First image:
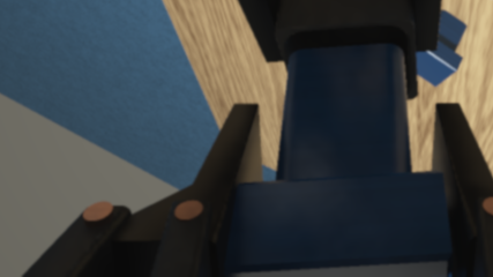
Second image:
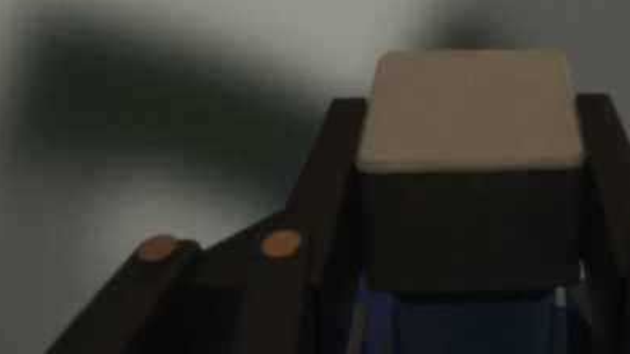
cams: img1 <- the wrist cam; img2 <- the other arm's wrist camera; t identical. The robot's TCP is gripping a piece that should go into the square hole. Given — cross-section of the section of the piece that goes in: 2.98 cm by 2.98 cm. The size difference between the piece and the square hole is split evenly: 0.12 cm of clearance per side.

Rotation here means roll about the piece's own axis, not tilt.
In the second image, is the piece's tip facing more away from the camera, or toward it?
toward
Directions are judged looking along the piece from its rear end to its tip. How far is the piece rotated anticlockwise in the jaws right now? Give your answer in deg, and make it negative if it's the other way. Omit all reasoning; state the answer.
6.5
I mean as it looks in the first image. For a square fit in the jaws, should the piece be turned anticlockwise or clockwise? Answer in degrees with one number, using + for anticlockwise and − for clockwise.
-6.5
